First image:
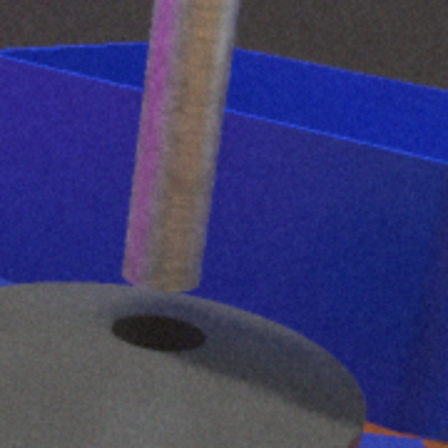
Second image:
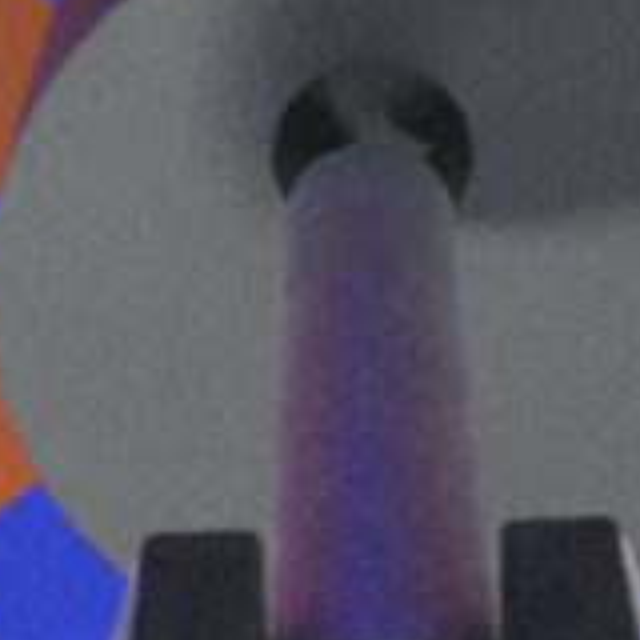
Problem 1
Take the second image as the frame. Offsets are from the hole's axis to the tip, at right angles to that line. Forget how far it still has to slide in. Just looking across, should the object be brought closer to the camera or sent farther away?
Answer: closer
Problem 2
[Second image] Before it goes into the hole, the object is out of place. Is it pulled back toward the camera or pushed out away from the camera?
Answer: Pushed out
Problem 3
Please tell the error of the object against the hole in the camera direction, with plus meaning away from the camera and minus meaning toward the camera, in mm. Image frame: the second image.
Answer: +1.1 mm
